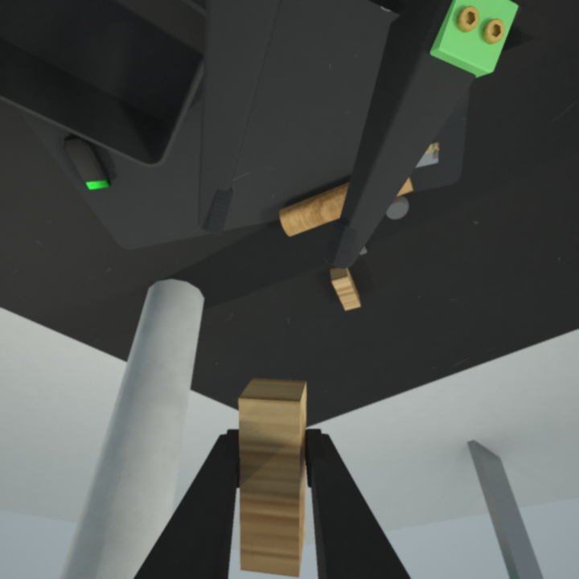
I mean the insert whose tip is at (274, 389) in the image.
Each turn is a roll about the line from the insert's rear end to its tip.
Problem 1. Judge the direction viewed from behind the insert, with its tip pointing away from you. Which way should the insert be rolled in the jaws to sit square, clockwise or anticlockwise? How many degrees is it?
Clockwise, 10 degrees
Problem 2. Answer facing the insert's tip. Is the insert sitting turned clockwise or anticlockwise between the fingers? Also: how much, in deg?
Clockwise, 10 degrees
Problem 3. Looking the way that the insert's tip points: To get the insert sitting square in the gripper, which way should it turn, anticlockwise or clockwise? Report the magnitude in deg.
Clockwise, 10 degrees
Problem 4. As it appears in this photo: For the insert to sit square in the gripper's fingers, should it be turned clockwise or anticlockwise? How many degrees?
Anticlockwise, 10 degrees
